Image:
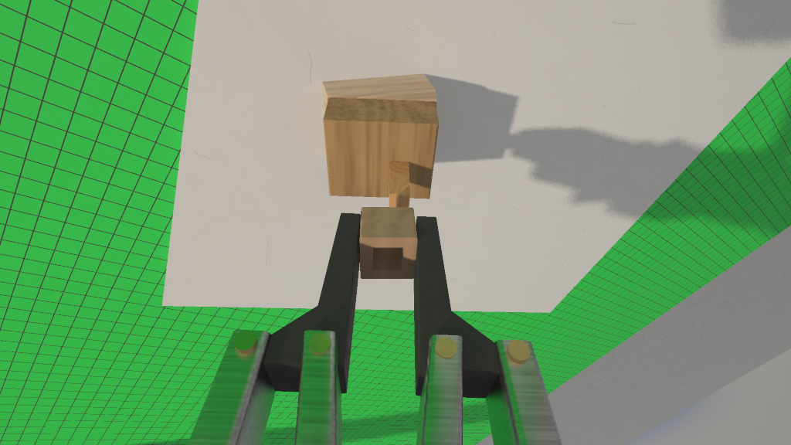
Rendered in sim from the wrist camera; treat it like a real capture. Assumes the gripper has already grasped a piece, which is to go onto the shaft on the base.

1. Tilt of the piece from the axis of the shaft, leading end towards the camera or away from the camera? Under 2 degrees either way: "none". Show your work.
If it were straight, the piece would be seen about 44° from end-on
It's seen about 38° from end-on
Its back end leans 44 - 38 = 6° towards the camera, so its leading end points away from the camera
Answer: Away
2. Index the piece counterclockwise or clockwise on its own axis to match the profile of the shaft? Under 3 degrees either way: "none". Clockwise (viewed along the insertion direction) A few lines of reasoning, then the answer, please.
Across its leading end, its midline runs from (361, 227) to (412, 227)
Matched to the shaft, that would run from (361, 227) to (412, 227)
So it's rolled about 0°
Answer: none
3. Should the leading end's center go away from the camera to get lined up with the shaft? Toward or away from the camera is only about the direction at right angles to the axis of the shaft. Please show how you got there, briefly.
Leading end at (386, 227), shaft at (399, 202)
Gap along the axis ≈ 16.7 mm
Pushed straight on, it lands at (387, 191)
Its miss has a component of 11.2 px towards the camera
Scale that way ≈ 2.35 px/mm
Offset = 11.2 / 2.35 = 4.8 mm
Answer: Yes
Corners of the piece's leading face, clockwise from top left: (361, 206), (413, 206), (410, 246), (361, 246)
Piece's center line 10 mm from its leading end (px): (387, 249)
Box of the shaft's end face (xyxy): [390, 196, 408, 209]
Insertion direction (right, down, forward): [-0.01, -0.68, 0.74]
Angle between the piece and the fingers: 10 degrees
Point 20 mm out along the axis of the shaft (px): (399, 246)
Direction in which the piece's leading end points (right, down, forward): [-0.04, -0.60, 0.80]
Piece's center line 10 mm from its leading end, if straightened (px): (386, 252)
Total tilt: 6 degrees
